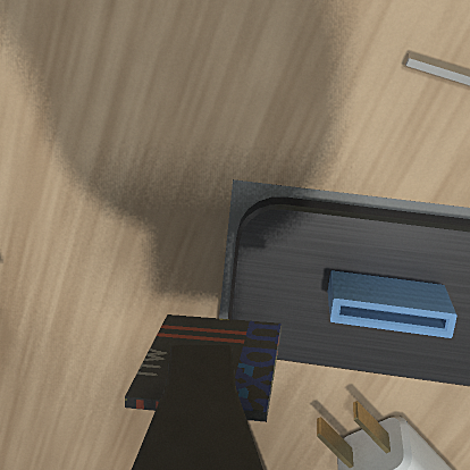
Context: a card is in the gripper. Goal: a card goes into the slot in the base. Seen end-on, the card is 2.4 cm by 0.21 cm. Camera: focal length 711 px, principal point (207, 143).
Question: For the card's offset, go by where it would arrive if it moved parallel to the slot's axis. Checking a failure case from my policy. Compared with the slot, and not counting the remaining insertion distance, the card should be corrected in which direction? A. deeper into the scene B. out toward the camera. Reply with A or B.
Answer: A
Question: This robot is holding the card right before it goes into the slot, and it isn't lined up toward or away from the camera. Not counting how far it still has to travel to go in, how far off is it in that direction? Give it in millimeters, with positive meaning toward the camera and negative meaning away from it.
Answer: +11 mm
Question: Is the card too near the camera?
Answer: Yes
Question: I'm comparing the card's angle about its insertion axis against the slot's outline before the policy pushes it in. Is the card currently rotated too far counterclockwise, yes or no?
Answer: Yes.
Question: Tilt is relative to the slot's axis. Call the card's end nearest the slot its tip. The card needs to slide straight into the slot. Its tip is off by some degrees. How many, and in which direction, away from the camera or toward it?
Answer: 5 degrees, away from the camera.
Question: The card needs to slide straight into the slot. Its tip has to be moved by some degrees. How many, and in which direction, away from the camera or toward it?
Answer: 5 degrees, toward the camera.
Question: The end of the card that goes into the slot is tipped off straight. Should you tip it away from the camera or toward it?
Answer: toward
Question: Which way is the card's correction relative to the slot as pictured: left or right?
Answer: Right
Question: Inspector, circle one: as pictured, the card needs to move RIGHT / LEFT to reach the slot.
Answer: Right
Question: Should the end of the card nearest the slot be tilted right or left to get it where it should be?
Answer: left
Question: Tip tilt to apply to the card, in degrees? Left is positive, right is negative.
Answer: +3°
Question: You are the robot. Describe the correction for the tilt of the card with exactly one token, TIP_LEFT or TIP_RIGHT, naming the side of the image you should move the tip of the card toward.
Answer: TIP_LEFT
